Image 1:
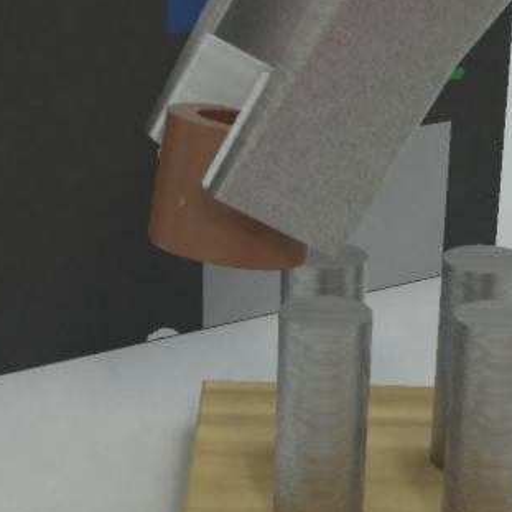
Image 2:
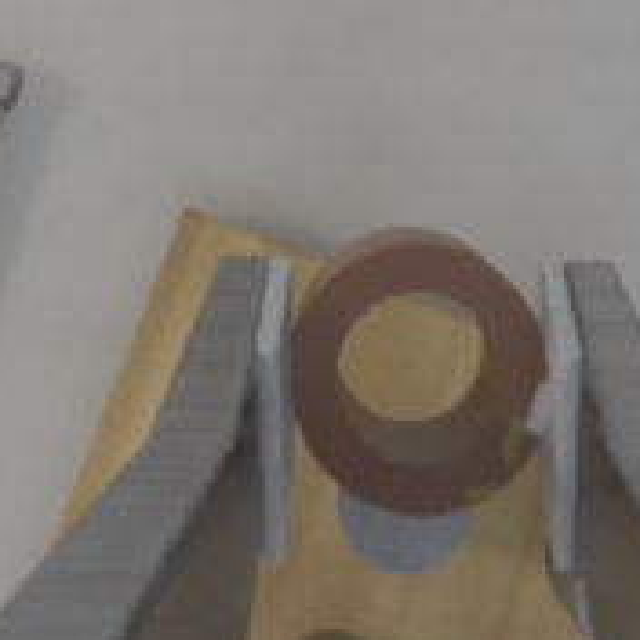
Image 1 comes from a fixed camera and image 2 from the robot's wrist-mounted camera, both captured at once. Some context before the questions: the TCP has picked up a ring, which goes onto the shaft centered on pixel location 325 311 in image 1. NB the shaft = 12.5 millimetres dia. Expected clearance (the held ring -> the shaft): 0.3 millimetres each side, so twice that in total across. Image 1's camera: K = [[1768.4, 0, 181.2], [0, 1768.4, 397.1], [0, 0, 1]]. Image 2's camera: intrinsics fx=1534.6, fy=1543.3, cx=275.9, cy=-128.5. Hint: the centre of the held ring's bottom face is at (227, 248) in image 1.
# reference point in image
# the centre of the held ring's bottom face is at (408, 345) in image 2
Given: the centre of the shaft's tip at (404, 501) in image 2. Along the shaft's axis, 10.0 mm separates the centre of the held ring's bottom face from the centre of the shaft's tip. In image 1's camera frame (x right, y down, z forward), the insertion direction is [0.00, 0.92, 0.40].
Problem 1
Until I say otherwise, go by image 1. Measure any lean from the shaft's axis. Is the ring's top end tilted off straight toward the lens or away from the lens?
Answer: Away from the lens, 6.0 degrees.
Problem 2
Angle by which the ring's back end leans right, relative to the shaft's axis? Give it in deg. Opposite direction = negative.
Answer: 8.1
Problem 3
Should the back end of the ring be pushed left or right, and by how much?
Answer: Left, 8.1°
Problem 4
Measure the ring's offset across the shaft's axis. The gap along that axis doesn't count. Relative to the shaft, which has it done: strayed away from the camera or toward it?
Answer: toward
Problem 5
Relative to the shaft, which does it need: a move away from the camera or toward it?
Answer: away
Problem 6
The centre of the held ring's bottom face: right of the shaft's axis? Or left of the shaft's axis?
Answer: left
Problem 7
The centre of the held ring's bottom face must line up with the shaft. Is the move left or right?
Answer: right
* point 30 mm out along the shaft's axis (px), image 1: (334, 88)
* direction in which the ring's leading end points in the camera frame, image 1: [-0.15, 0.94, 0.31]
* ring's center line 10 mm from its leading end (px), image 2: (415, 363)
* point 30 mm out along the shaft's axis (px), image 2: (404, 531)
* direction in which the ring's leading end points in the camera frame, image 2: [0.03, 0.15, 0.99]
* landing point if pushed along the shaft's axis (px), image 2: (407, 347)
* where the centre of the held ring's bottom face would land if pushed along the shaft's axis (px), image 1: (226, 320)
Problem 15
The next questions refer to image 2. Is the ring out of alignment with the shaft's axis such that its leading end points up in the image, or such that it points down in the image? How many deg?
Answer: 9.7° up
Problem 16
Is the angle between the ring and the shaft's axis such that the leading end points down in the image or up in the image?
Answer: up
